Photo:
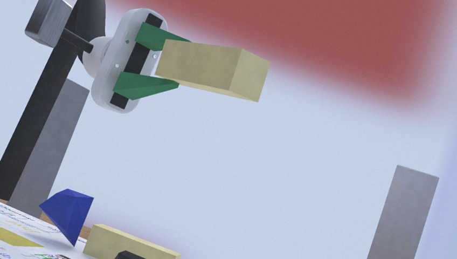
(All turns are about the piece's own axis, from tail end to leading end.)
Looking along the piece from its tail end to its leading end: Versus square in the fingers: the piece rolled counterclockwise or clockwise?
Clockwise
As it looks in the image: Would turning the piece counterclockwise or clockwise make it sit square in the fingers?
Clockwise
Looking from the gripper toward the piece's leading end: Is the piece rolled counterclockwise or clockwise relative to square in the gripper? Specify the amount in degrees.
6.9° clockwise
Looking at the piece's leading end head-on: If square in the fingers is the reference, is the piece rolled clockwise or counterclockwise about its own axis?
Counterclockwise
